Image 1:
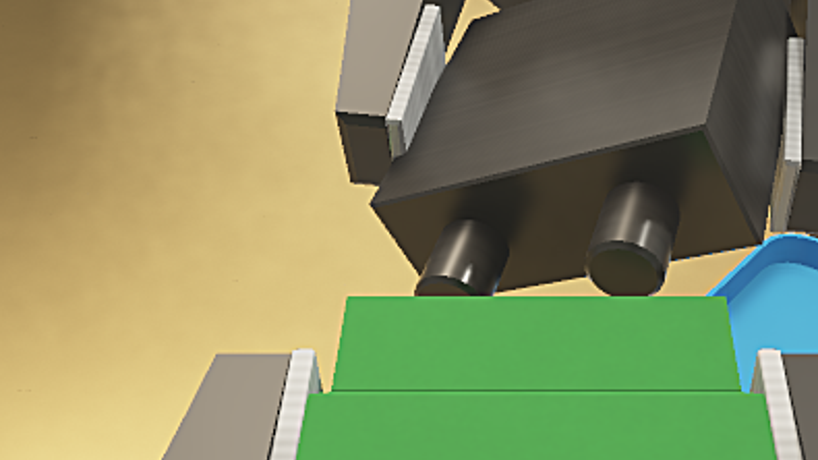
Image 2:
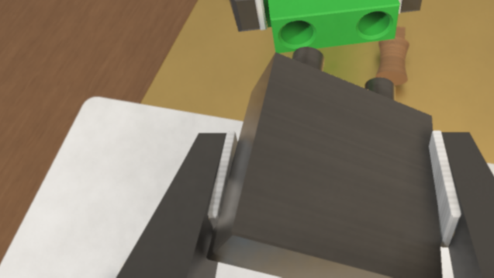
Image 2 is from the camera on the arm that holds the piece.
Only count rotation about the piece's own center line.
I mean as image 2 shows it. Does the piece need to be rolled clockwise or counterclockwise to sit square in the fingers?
Counterclockwise

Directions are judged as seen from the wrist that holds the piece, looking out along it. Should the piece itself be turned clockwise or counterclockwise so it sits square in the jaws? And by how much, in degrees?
Counterclockwise, 27°

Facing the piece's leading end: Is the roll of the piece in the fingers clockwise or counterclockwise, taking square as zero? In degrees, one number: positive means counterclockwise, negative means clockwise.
+27

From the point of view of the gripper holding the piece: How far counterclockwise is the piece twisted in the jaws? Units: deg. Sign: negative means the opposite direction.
-27
